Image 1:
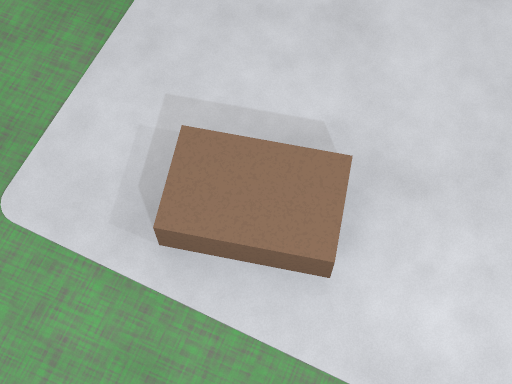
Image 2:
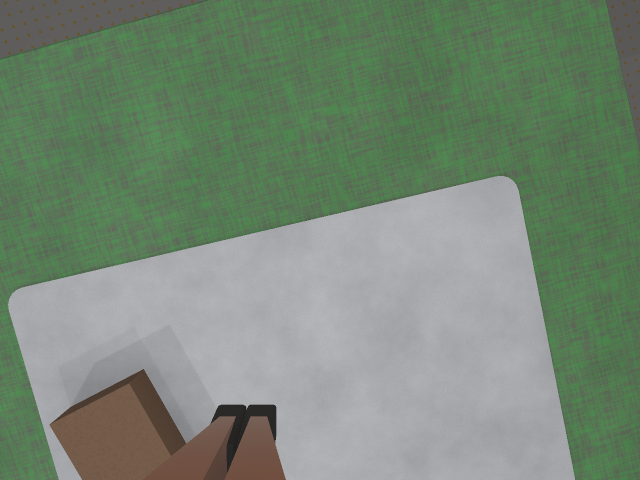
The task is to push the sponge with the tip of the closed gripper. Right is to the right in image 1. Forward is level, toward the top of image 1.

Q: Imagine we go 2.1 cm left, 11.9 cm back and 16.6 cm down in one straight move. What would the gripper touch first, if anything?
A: The sponge
